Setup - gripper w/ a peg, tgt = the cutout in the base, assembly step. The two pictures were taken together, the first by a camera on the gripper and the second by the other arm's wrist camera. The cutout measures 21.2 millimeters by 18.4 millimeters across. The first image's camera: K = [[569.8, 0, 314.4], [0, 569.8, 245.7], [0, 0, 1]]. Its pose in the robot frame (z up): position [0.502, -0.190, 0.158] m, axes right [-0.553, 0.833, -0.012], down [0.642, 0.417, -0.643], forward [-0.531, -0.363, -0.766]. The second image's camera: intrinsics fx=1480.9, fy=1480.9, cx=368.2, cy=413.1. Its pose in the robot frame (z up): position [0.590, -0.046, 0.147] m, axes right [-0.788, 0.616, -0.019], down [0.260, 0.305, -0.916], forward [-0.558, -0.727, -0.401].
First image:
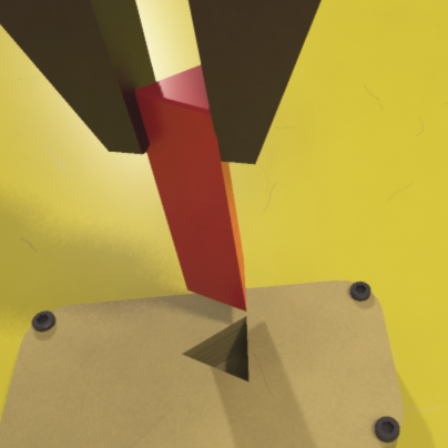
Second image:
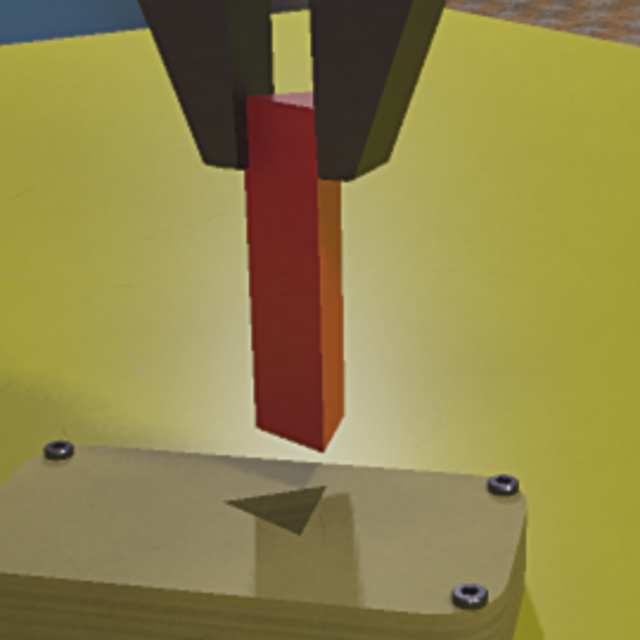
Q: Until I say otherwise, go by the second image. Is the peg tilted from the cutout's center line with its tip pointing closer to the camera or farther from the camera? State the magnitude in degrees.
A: 0.2° closer

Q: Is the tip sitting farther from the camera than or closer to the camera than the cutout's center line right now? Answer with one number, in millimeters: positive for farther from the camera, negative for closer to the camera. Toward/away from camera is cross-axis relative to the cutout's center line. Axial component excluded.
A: 14.0

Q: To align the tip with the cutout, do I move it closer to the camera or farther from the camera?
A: Closer

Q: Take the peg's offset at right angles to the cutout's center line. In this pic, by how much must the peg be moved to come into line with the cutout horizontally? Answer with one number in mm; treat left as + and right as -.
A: +5.4 mm

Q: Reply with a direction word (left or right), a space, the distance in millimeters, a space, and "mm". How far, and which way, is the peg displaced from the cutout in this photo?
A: right 5.4 mm
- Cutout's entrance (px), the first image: [225, 349]
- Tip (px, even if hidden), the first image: [226, 287]
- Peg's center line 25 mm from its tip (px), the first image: [214, 228]
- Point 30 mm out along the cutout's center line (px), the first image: [209, 286]
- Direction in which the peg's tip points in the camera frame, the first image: [0.00, 0.65, 0.76]
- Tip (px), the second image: [308, 434]
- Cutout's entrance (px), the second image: [283, 507]
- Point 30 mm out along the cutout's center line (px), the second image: [276, 361]
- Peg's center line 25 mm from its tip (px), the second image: [304, 315]
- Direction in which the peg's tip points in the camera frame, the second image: [0.01, 0.92, 0.40]
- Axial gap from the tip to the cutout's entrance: 8.6 mm
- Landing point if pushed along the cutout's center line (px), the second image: [309, 473]
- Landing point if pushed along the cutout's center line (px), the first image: [230, 304]
